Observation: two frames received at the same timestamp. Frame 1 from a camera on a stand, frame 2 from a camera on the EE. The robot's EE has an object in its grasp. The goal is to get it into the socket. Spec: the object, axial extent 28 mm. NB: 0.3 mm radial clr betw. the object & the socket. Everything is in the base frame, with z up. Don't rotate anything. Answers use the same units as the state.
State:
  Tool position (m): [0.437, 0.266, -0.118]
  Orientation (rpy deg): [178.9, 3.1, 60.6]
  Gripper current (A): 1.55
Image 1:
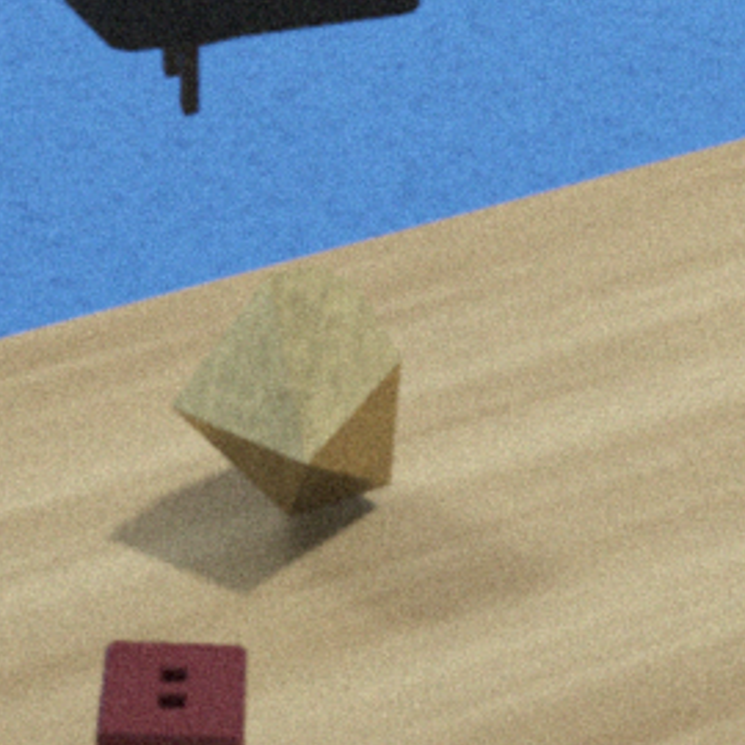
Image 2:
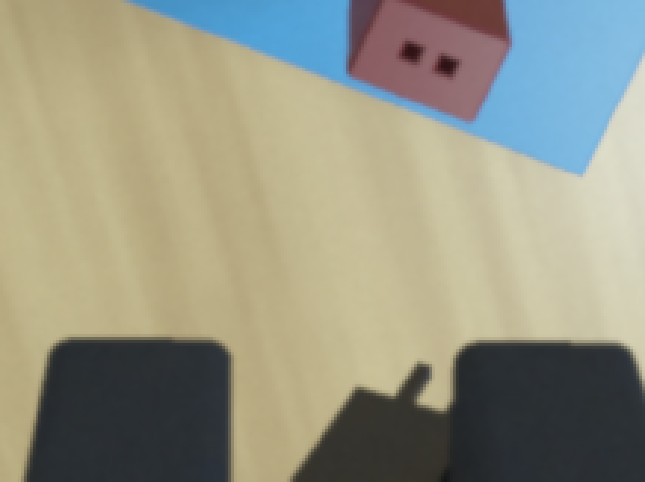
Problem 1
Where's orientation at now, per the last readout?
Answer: [178.9, 3.1, 60.6]

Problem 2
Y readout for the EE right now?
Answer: 0.266 m

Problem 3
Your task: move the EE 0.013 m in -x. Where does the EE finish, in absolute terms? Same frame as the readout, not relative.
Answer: [0.424, 0.266, -0.118]
